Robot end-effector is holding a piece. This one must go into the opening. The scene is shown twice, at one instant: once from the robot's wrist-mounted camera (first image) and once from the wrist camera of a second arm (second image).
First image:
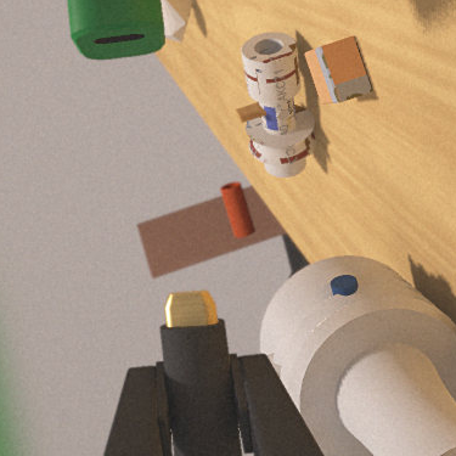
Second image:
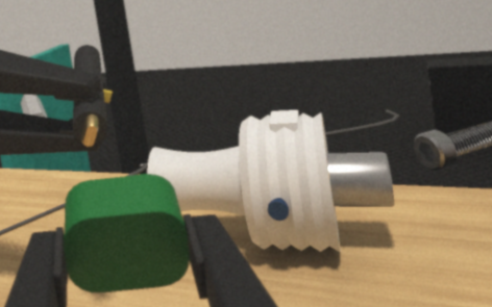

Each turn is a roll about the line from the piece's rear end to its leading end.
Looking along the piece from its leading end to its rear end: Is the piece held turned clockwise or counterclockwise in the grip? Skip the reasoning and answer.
clockwise

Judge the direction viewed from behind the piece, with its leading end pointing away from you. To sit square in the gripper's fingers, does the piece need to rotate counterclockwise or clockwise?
clockwise

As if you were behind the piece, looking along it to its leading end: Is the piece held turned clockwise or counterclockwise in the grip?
counterclockwise
